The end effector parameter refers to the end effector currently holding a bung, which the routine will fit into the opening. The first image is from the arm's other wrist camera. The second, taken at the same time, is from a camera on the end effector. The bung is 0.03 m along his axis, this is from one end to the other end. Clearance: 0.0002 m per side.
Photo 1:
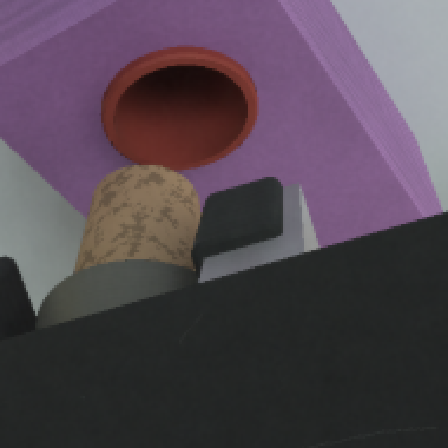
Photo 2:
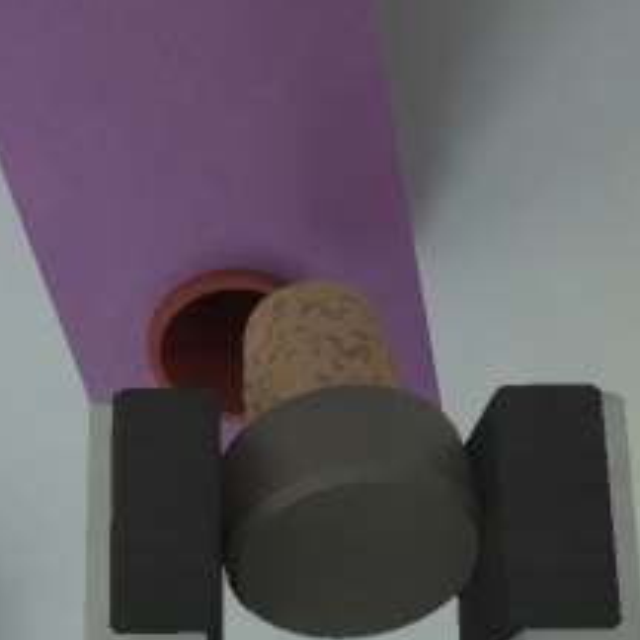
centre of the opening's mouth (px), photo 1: (181, 117)
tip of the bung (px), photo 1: (145, 205)
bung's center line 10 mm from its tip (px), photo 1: (143, 264)
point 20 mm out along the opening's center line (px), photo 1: (200, 241)
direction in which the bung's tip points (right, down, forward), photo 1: [-0.01, -0.67, 0.74]
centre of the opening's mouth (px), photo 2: (236, 353)
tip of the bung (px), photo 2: (310, 333)
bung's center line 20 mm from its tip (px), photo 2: (340, 477)
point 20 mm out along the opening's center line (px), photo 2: (238, 475)
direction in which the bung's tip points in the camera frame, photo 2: [-0.09, -0.71, 0.70]
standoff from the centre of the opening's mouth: 6.0 mm
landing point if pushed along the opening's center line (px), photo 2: (307, 299)
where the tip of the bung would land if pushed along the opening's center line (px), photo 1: (141, 170)

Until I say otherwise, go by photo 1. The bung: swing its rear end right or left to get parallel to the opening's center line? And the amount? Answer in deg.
6.1° right

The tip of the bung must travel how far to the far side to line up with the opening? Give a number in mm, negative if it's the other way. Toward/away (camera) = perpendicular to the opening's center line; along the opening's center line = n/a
-8.2

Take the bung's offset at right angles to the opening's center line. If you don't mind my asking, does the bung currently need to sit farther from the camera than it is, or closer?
closer

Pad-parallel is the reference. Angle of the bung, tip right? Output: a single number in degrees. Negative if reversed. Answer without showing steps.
4.9

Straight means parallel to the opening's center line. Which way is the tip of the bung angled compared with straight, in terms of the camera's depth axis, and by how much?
Away from the camera, 4.4°

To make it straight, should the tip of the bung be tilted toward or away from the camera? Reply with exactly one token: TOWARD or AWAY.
TOWARD

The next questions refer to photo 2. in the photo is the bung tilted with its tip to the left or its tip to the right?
left

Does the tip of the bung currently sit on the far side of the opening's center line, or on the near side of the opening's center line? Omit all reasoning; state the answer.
near side

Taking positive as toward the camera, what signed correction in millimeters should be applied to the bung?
-6.3 mm
